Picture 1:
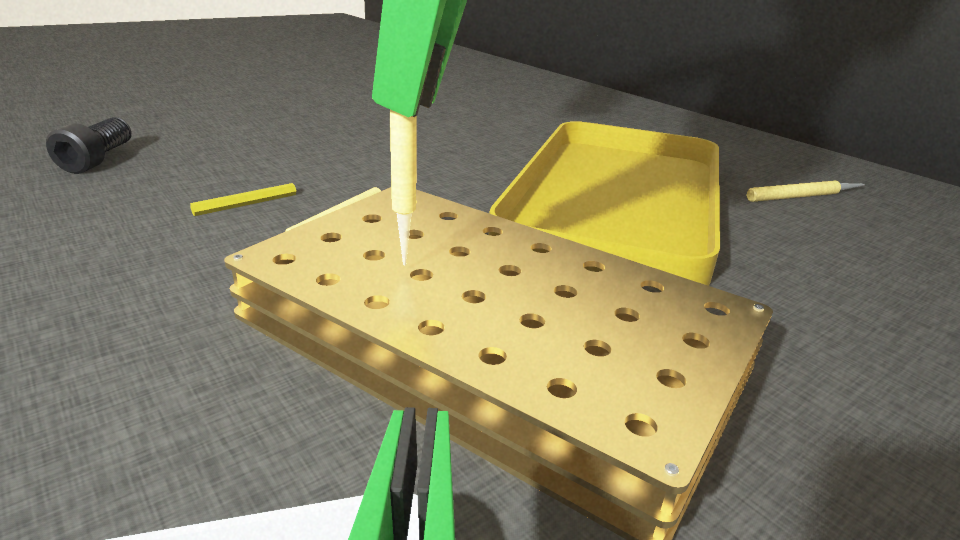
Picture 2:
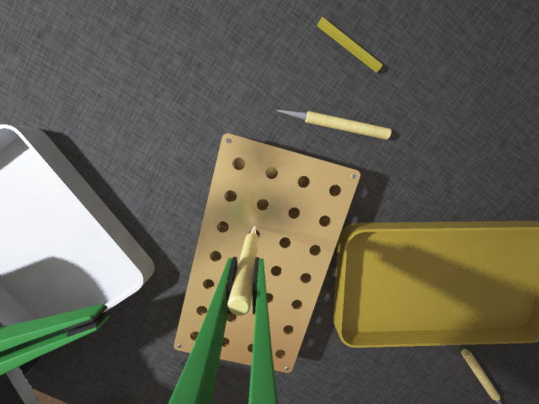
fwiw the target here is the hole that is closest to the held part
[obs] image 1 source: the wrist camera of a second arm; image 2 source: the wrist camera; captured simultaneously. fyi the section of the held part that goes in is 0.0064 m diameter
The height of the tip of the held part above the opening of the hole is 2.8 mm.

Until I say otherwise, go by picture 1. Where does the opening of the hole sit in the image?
(421, 274)
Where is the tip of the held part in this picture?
(404, 264)
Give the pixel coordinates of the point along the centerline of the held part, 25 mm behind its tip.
(404, 213)
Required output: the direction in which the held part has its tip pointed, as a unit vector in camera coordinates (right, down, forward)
[-0.06, 0.84, 0.53]
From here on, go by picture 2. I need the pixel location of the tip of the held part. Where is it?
(254, 226)
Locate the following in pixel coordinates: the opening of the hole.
(254, 235)
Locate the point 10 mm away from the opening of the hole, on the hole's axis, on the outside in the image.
(253, 239)
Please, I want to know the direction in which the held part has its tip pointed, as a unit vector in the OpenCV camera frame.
[0.00, -0.23, 0.97]
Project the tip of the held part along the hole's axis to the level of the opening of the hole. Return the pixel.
(254, 225)
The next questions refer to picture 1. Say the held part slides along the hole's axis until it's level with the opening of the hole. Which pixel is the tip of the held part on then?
(404, 270)
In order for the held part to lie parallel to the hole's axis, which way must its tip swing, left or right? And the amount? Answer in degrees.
0°
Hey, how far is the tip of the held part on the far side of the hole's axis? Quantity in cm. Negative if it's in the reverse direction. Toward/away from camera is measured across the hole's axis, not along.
+0.4
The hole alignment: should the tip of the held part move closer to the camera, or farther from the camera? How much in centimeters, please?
0.4 cm closer
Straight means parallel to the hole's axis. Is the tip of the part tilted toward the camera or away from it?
away
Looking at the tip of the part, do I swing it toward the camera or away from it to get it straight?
Toward
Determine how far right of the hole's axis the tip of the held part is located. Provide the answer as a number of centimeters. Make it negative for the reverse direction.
-0.7
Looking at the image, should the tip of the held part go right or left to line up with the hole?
right
